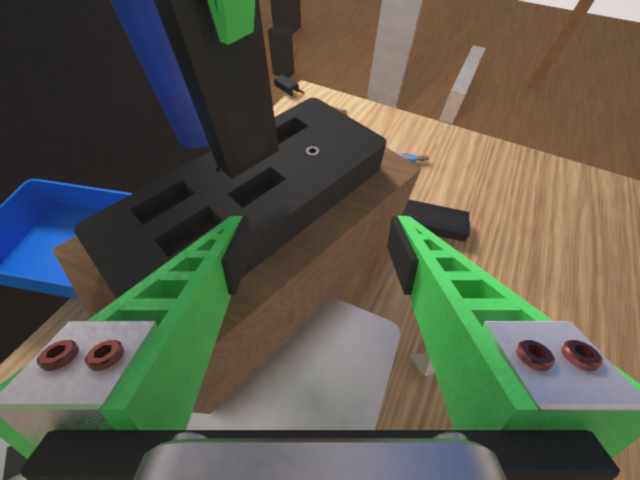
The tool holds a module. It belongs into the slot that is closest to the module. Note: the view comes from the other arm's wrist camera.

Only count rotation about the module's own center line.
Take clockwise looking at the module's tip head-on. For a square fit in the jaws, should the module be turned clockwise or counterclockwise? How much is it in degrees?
10° clockwise
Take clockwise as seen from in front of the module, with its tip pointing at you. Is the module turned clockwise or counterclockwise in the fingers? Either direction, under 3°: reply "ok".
Counterclockwise
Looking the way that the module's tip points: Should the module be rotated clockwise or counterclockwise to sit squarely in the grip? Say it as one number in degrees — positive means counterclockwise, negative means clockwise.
+10
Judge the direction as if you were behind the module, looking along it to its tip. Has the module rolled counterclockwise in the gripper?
No
